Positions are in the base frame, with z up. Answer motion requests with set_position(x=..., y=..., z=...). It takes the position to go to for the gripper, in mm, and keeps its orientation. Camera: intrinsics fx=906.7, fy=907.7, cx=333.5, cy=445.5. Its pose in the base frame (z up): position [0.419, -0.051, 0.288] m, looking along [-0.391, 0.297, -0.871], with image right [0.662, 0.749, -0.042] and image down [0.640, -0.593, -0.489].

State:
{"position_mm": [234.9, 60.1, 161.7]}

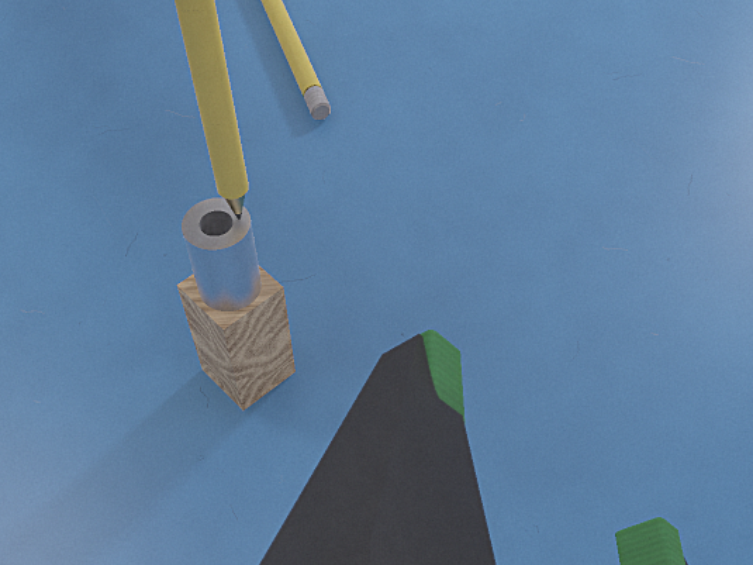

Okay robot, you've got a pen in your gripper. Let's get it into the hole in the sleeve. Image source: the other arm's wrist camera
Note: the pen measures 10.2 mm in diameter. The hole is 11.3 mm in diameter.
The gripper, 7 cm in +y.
set_position(x=234.9, y=130.1, z=161.7)
